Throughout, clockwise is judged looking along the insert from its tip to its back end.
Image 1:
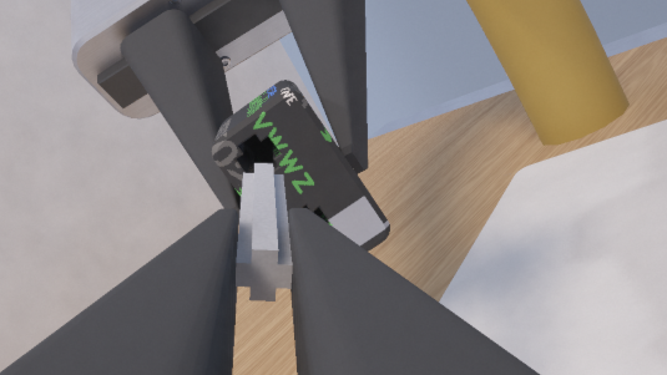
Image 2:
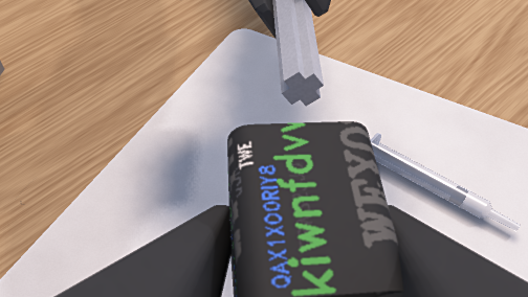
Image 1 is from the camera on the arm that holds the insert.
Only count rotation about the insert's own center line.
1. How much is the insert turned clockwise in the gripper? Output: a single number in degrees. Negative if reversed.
-3
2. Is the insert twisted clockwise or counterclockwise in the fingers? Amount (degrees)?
counterclockwise, 3 degrees
